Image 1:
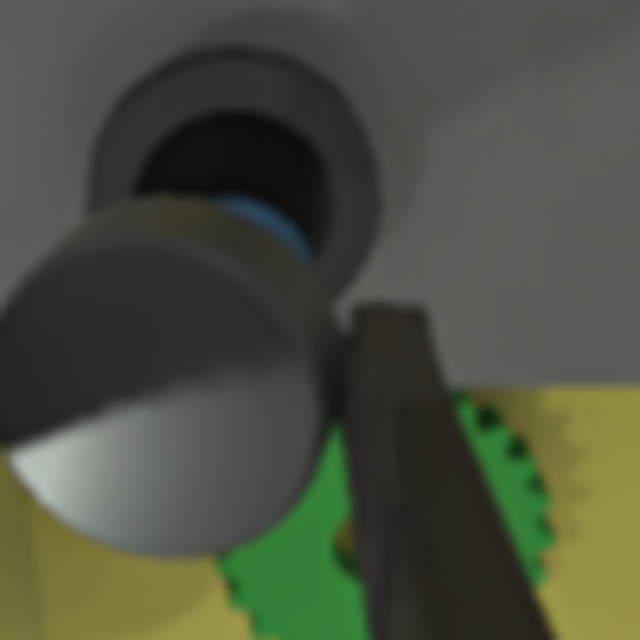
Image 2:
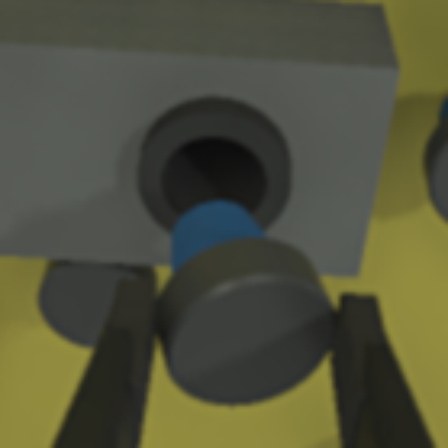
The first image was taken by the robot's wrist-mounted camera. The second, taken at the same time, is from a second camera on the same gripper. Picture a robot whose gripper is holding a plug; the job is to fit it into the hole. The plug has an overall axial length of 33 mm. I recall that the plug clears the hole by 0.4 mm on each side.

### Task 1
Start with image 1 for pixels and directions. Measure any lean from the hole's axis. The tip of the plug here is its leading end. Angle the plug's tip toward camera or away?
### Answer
toward
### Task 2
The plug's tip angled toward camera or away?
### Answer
away
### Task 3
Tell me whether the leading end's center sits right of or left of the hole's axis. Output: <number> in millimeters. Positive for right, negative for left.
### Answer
-1
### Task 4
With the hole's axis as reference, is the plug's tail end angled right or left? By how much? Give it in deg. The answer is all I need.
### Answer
15° left
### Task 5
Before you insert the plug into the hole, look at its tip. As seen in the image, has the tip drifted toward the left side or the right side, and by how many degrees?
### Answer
The right side, 15 degrees
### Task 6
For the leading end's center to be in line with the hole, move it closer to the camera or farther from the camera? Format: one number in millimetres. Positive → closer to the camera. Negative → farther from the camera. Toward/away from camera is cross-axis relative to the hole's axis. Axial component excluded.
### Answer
1
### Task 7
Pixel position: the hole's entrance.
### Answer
(233, 207)
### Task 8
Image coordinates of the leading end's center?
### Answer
(233, 281)
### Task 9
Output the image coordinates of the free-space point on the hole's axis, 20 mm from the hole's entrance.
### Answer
(239, 267)
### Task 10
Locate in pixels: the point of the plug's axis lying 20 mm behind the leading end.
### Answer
(186, 351)
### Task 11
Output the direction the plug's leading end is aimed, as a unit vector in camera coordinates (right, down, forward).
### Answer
[0.29, -0.39, 0.87]
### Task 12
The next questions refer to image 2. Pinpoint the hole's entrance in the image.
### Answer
(214, 183)
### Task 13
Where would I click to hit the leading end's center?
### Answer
(213, 238)
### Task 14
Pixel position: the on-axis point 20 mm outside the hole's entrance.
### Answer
(210, 236)
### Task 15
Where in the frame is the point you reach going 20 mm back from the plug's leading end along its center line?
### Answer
(236, 300)
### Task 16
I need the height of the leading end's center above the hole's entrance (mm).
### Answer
22
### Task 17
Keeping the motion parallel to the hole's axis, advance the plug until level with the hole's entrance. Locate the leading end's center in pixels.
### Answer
(217, 180)
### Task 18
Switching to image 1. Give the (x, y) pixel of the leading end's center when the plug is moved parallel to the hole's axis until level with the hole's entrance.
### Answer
(227, 214)
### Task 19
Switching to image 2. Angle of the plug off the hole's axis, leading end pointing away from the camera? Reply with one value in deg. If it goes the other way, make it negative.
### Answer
0
